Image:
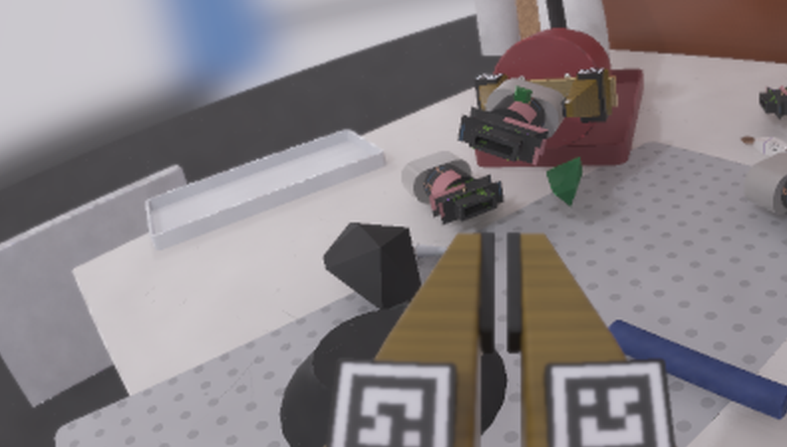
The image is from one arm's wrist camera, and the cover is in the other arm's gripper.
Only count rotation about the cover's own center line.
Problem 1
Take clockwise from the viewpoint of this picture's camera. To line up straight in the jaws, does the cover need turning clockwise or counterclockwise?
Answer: counterclockwise

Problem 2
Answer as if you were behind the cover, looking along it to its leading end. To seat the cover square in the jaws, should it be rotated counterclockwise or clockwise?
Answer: clockwise
